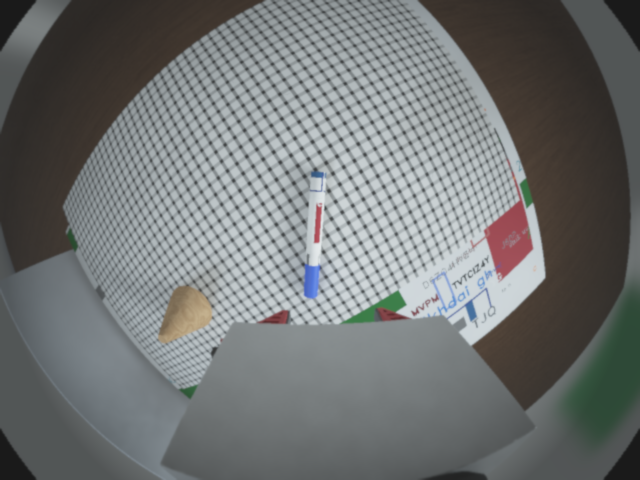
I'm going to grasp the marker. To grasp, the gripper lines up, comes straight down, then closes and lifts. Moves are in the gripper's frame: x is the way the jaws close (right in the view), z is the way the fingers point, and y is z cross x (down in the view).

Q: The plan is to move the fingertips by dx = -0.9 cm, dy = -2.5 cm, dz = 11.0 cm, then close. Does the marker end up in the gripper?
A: No.

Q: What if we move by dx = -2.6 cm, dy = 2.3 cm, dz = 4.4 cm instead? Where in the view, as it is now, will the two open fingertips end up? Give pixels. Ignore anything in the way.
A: (267, 311) and (330, 311)

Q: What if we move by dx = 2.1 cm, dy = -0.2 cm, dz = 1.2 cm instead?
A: (323, 303) and (398, 299)

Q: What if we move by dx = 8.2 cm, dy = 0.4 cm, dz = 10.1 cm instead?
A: (377, 265) and (422, 263)

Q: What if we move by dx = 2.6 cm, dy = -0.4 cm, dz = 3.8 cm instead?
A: (328, 286) and (394, 283)

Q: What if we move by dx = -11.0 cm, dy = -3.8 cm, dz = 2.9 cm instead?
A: (162, 247) and (218, 247)

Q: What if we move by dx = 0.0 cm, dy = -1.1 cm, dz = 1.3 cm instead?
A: (291, 290) and (371, 289)

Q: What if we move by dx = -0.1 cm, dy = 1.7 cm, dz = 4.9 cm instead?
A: (296, 302) and (358, 301)

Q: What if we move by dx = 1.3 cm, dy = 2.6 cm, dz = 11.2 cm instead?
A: (313, 282) and (360, 281)
